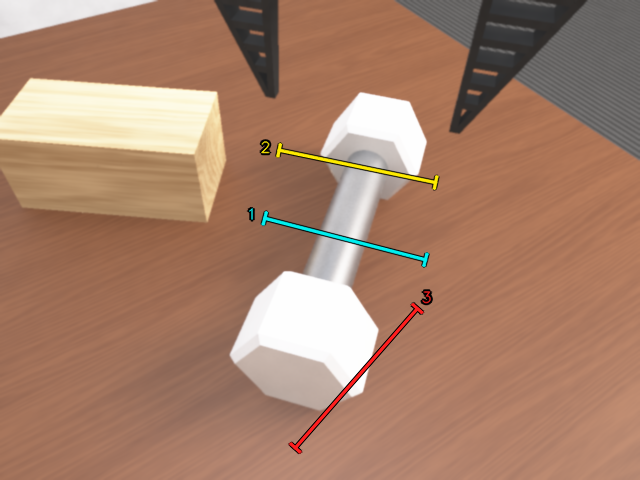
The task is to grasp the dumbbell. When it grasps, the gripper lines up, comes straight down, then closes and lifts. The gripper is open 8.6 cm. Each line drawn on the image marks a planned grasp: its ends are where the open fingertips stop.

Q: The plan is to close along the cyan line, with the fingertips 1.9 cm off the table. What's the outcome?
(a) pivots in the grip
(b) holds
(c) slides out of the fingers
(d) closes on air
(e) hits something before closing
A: b
